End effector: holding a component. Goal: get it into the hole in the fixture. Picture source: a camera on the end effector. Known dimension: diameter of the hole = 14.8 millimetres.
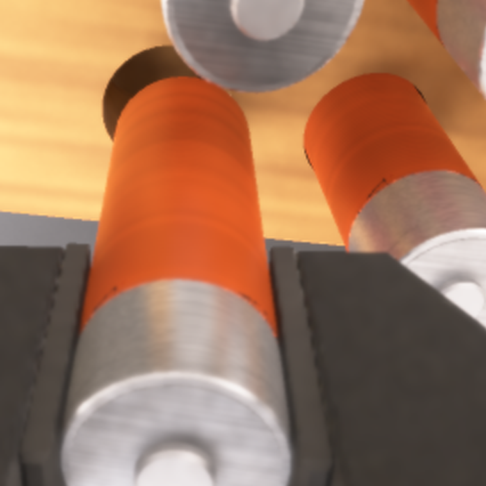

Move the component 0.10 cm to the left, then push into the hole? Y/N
No. Swing the component's rear end 5.0 deg to the right and 6.3 deg away from the viewer, pivoting on its leading end. Then make that move, and push it straight in.
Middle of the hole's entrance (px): (166, 108)
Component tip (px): (182, 141)
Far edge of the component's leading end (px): (192, 201)
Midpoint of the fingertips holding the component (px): (178, 286)
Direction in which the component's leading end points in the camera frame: [0.05, -0.58, 0.81]
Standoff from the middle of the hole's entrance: 0.87 cm
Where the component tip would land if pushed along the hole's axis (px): (174, 104)
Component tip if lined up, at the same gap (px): (173, 145)
